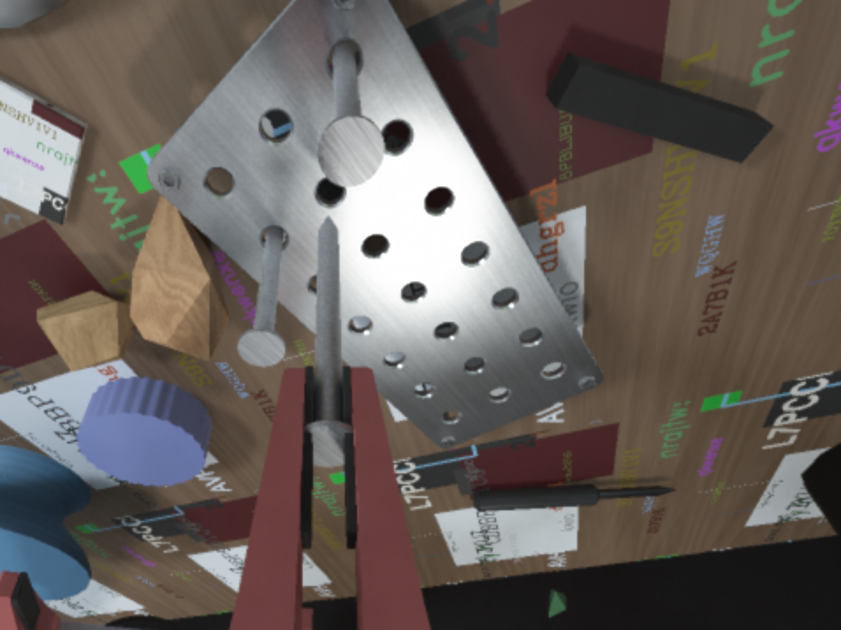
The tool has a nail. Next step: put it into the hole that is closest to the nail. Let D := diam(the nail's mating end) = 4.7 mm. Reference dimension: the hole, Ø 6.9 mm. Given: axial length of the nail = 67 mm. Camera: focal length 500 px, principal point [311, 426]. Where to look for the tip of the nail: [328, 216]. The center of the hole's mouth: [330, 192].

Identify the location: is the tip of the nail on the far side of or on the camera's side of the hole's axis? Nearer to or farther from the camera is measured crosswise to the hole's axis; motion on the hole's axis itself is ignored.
Camera's side

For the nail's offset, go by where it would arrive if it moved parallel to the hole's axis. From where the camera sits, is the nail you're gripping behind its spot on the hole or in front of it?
In front

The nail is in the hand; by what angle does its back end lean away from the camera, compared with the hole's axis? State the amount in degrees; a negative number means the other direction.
0

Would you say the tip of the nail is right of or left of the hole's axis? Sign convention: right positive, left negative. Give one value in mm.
-1

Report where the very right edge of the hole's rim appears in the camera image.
[344, 192]

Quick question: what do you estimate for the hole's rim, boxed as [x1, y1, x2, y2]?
[316, 179, 344, 206]

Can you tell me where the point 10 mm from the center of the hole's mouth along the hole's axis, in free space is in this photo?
[330, 213]

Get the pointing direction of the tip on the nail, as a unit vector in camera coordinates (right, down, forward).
[0.02, -0.78, 0.63]

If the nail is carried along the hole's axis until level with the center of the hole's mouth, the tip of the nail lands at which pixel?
[328, 189]
